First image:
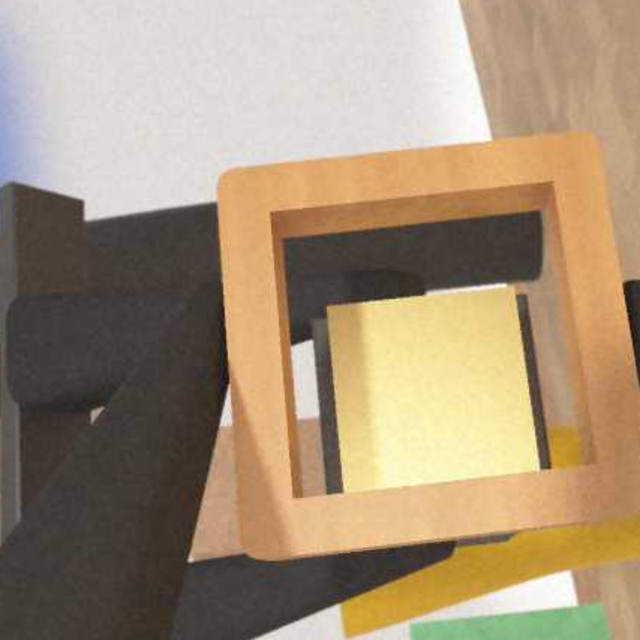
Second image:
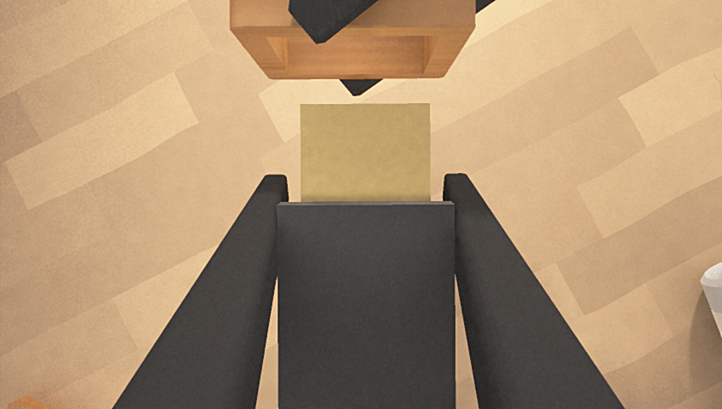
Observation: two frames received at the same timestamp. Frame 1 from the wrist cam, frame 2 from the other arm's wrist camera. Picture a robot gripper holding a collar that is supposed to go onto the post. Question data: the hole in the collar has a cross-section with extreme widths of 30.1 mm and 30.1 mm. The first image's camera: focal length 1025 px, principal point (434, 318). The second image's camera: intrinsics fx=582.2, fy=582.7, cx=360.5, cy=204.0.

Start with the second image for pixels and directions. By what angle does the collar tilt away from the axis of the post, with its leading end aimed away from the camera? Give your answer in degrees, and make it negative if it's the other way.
0
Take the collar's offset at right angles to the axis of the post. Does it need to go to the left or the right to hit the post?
right
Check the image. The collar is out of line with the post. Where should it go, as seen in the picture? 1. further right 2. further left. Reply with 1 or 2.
1
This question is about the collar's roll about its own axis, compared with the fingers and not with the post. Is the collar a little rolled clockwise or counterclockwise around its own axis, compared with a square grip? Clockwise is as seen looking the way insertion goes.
counterclockwise
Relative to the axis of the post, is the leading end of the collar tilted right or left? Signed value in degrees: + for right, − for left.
0
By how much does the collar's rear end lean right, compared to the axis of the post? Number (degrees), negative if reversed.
0
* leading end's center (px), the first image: (428, 352)
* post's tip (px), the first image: (431, 388)
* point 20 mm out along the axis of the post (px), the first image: (431, 351)
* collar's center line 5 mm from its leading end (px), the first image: (428, 341)
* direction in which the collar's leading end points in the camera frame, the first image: [0.00, 0.25, 0.97]
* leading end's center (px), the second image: (354, 57)
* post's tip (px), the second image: (365, 113)
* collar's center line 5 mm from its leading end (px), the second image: (354, 32)
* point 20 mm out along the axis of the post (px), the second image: (364, 12)
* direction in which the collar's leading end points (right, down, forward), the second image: [0.01, 1.00, 0.01]
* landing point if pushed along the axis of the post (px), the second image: (355, 113)
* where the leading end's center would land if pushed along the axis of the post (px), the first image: (429, 371)
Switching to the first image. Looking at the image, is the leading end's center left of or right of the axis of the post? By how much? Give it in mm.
0 mm
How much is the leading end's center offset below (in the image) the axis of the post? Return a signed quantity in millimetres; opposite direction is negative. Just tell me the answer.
-2
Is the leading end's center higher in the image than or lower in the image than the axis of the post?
higher
